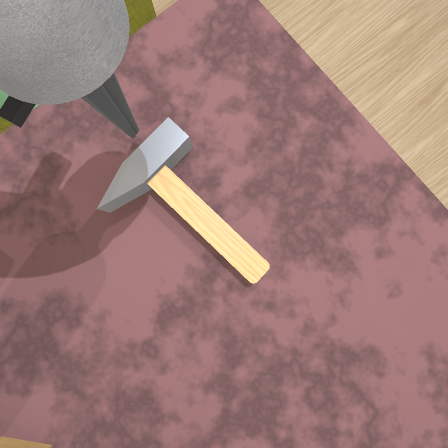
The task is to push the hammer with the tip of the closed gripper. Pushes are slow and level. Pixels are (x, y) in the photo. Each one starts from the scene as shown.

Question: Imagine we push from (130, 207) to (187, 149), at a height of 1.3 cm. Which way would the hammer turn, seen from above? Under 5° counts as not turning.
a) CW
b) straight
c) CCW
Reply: c

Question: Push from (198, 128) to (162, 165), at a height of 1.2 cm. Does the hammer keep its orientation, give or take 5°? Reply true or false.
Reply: true

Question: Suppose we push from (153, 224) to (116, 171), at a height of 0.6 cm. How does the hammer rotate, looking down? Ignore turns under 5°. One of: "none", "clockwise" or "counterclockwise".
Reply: clockwise

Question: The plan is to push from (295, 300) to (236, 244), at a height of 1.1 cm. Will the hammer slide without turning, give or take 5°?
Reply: Yes

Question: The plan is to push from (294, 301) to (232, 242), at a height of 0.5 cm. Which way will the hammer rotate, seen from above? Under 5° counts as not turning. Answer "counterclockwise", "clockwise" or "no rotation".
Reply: no rotation

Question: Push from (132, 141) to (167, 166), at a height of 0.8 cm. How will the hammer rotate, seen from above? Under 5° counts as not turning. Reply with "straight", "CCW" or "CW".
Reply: CW

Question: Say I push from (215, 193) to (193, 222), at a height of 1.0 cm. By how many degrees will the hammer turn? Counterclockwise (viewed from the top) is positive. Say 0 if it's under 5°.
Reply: -21

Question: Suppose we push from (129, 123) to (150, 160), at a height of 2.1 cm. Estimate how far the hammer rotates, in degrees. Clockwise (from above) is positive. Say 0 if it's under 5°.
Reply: 0

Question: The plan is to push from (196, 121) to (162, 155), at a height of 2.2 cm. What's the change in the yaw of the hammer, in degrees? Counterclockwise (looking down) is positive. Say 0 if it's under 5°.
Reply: 0
